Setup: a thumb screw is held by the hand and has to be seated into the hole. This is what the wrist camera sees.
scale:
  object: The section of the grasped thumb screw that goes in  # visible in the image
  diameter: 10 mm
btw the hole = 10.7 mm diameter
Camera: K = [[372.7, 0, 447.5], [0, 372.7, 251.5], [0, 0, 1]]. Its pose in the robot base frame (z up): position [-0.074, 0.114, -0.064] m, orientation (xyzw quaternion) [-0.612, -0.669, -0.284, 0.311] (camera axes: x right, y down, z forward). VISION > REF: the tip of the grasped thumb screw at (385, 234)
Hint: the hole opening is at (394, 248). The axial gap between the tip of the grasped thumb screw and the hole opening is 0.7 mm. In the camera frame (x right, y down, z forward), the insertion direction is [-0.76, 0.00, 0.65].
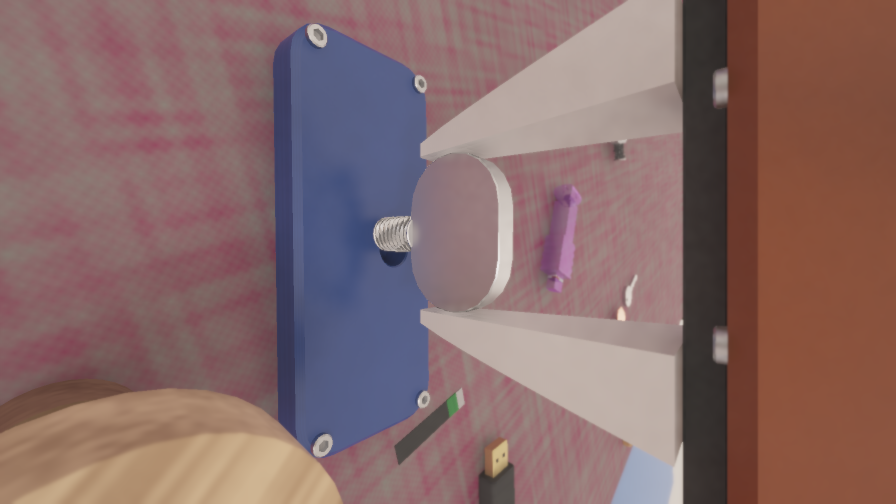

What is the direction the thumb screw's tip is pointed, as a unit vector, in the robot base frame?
[-0.02, -0.03, -1.00]
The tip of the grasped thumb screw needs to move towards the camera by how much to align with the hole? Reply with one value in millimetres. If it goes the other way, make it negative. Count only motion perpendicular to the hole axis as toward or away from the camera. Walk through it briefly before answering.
Tip at (385, 234), hole at (394, 248)
Gap along the axis ≈ 0.7 mm
Pushed straight in, it lands at (383, 234)
Its miss has a component of 10.2 px closer to the camera
Scale that way ≈ 2.57 px/mm
Offset = 10.2 / 2.57 = 4.0 mm
Answer: -4.0
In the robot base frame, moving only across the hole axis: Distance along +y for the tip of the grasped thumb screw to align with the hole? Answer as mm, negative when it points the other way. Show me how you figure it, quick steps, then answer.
Move down in the image ≈ 4.4 mm, along [0.99, 0.13, 0.00]
Move farther from the camera ≈ 4.0 mm, along [-0.13, 0.99, 0.00]
y: 4.4 × 0.13 + 4.0 × 0.99 = 4.5 mm
Answer: 4.5
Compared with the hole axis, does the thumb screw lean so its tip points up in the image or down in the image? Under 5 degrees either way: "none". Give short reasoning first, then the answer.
Tip at (385, 234)
30 mm back along its center line: (469, 233)
If it were straight, that would be at (466, 230)
The difference has a component of 2.8 px down in the image
At about 4.14 px/mm, that's 2.8 / 4.14 = 0.7 mm
Its rear end leans asin(0.7 / 30) = 1° that way, so its tip points up in the image
Answer: none
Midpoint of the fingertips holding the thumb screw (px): (430, 234)
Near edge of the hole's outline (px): (380, 249)
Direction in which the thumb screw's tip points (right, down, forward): [-0.78, -0.02, 0.62]
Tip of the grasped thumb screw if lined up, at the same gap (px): (395, 248)
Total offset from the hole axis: 5.9 mm
